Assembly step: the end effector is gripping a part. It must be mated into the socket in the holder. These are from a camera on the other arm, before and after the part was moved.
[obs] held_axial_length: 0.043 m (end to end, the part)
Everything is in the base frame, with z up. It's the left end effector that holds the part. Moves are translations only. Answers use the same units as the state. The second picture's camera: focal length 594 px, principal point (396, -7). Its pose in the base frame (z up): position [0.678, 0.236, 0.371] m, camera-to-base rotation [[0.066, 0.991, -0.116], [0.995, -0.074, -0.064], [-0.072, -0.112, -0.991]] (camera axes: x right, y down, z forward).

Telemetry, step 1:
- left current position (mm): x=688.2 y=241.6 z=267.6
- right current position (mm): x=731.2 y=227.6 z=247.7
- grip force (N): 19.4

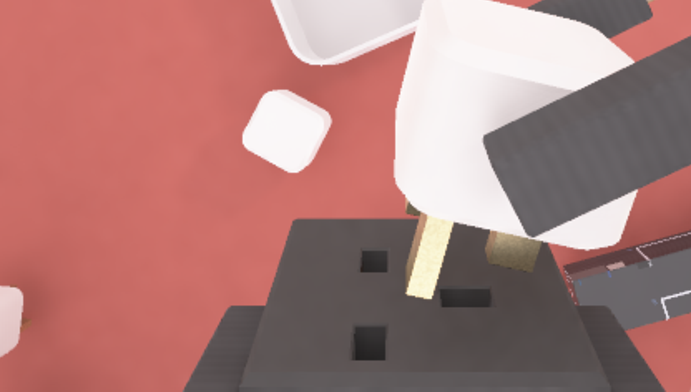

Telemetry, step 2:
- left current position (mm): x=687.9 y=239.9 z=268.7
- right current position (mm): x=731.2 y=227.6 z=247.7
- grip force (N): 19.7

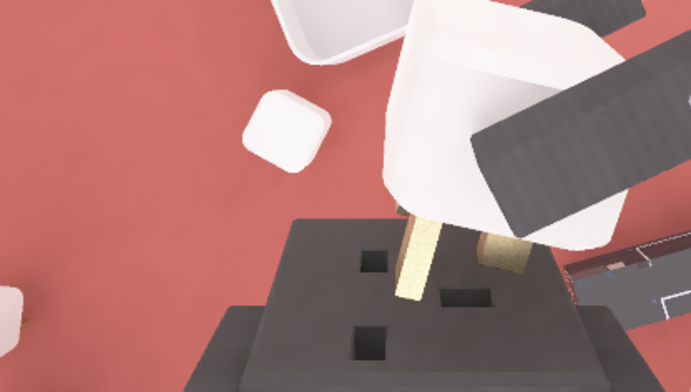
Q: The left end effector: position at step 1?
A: x=688.2 y=241.6 z=267.6

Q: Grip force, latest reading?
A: 19.7 N

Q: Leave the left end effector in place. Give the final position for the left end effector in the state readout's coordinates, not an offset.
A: x=687.9 y=239.9 z=268.7
